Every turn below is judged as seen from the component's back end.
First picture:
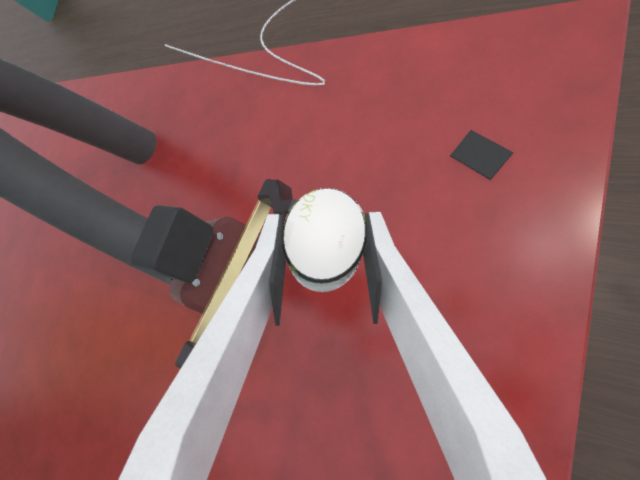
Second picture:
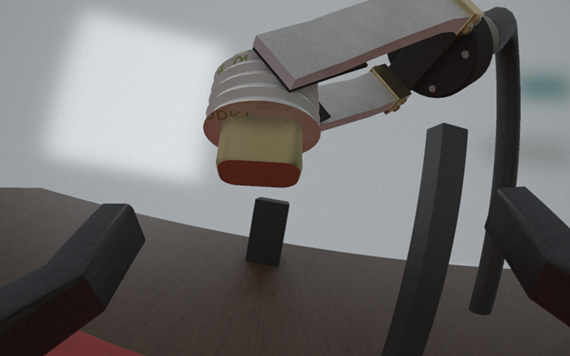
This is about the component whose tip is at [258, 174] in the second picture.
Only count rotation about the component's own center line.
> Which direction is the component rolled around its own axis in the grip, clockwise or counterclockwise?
Clockwise
